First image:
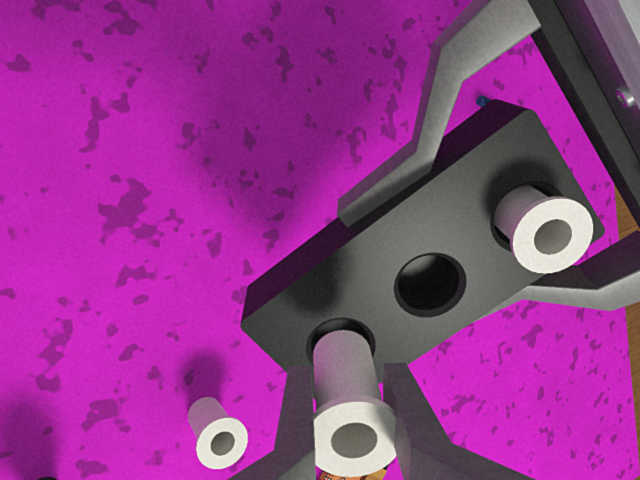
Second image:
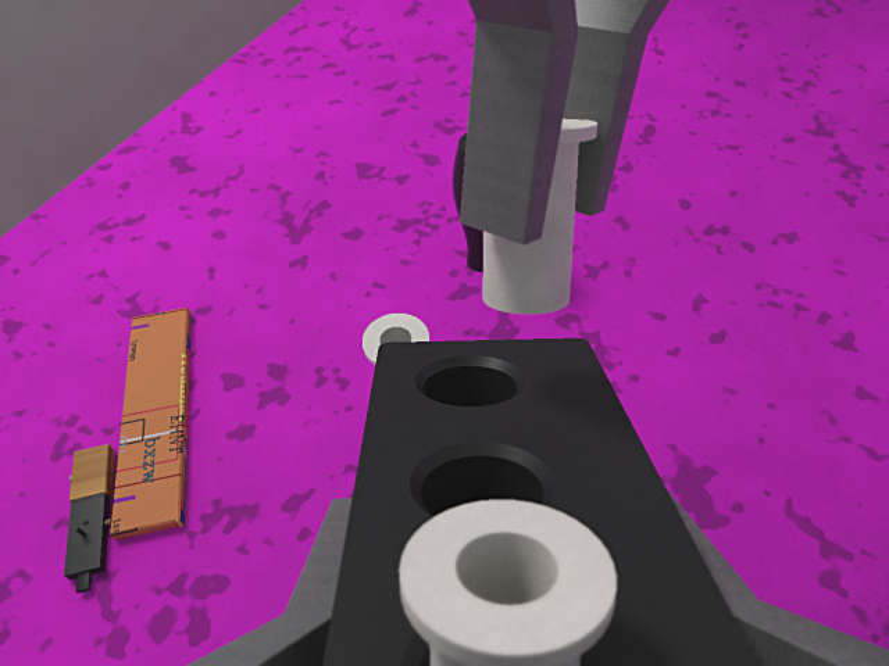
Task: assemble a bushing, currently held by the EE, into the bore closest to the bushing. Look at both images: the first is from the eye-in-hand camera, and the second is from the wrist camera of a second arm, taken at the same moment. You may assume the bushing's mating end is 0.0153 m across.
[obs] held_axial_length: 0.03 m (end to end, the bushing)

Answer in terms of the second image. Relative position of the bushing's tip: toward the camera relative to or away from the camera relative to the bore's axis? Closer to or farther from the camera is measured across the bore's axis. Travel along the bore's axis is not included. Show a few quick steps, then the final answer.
The second image: tip at (525, 298), bore at (470, 379)
The first image: tip at (341, 354), bore at (340, 347)
Let g be the gap along the axis, d the offset away from the second image's camera, and s the offset to the right in the second image
s ≈ 10.2 mm
In the second image it looks 14.3 mm out along the axis: 0.89 g + 0.46 d - 0.02 s = 14.3
In the first image it looks 0.0 mm across the axis (right is positive): -0.9 d - 0.43 s = 0.0
Solving: g = 18.8 mm, d = -4.9 mm
=> Toward
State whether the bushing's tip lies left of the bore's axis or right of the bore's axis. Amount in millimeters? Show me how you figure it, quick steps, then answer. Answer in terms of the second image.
Tip at (525, 298), bore at (470, 379)
Gap along the axis ≈ 18.8 mm
Pushed straight in, it lands at (522, 391)
Its miss has a component of 52.8 px right
Scale that way ≈ 5.2 px/mm
Offset = 52.8 / 5.2 = 10.2 mm
=> Right, 10.2 mm
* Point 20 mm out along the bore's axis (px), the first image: (347, 390)
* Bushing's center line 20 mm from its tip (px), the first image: (349, 407)
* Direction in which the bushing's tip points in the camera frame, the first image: [-0.05, -0.39, 0.92]
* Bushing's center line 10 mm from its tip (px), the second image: (527, 244)
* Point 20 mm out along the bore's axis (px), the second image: (469, 282)
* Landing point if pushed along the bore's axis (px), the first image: (336, 317)
